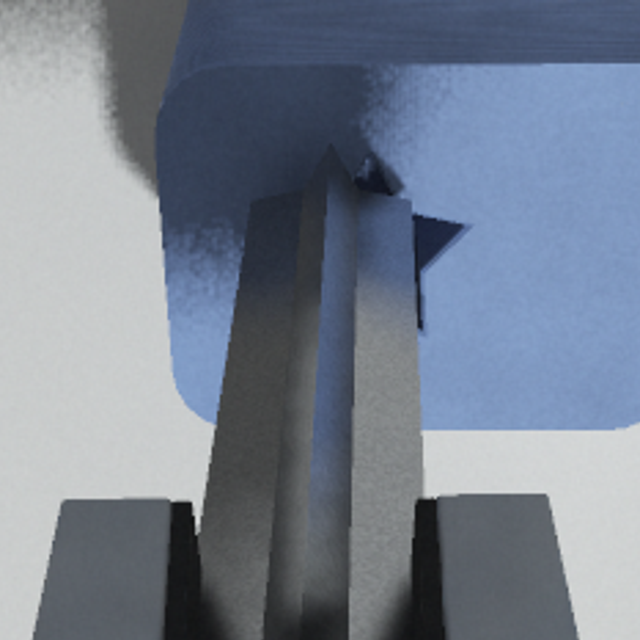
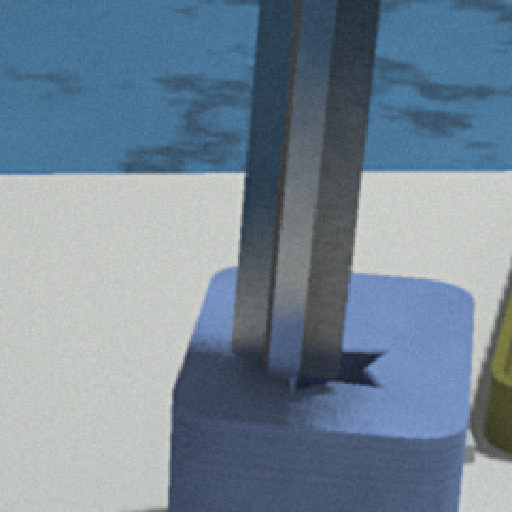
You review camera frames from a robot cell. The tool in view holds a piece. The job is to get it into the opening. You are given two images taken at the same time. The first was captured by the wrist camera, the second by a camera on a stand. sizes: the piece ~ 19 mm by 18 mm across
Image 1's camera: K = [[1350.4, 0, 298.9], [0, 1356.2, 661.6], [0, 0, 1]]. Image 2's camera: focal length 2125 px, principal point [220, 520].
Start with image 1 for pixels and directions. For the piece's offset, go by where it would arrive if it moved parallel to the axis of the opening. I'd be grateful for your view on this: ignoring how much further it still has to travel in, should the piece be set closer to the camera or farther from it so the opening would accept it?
farther
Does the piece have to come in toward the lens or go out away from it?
out
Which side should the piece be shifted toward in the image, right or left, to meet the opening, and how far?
Right, 4.3 mm
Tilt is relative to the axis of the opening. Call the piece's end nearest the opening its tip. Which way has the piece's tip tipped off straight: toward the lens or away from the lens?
Toward the lens, by 1.7°.
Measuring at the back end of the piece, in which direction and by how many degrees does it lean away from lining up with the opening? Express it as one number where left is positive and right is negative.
+1.6°
